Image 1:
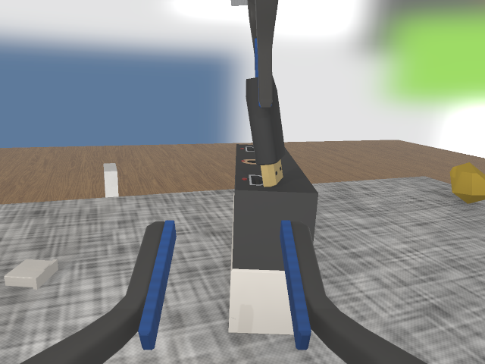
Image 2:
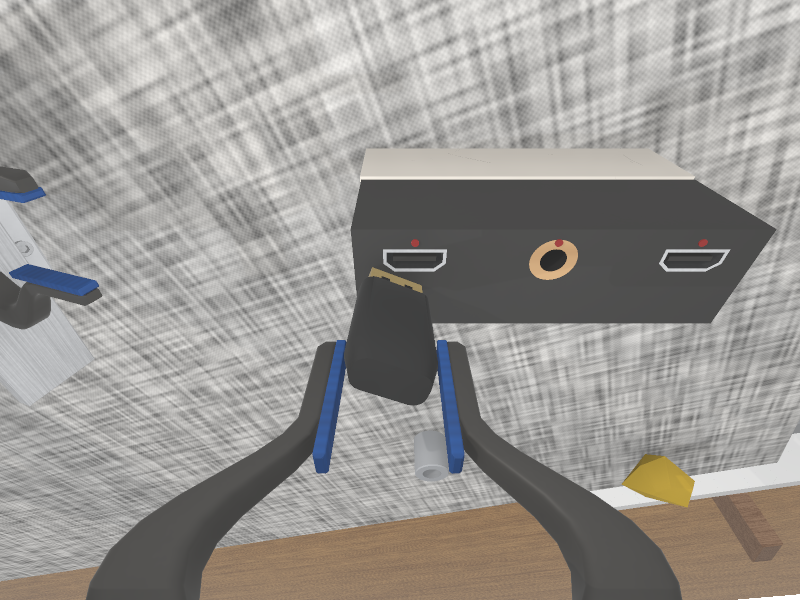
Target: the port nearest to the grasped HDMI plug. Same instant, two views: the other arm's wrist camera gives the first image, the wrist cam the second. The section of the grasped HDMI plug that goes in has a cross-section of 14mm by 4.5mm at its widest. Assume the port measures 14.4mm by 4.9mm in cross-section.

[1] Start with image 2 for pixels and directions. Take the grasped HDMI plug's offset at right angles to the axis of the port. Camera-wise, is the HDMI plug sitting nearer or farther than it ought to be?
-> farther

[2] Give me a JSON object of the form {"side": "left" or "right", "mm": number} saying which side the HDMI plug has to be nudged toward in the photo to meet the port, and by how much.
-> {"side": "right", "mm": 5}

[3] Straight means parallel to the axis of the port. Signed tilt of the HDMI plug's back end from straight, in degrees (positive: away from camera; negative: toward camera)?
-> -12°

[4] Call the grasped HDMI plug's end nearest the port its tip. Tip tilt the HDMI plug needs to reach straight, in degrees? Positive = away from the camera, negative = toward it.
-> -12°

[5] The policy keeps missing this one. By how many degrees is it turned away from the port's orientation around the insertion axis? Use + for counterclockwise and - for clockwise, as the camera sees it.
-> -22°

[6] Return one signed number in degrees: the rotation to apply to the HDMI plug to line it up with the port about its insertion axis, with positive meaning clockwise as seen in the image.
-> -22

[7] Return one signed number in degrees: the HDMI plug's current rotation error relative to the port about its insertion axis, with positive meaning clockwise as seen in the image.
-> 22
